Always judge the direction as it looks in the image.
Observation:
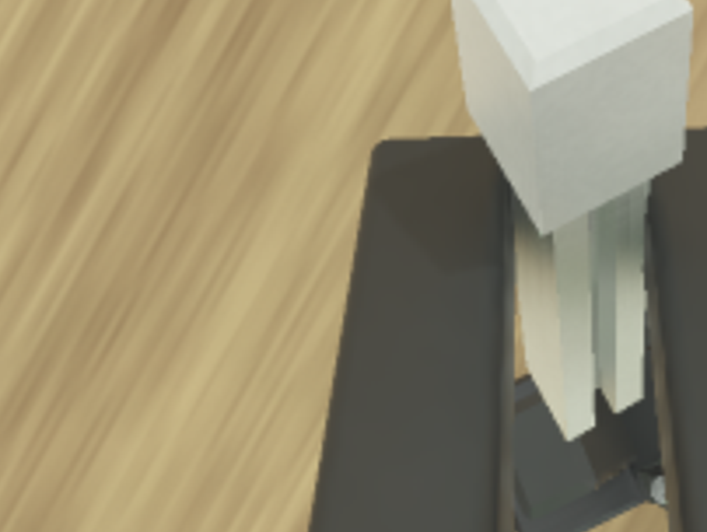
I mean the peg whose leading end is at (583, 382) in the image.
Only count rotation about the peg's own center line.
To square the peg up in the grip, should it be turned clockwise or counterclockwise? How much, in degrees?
Clockwise, 28°
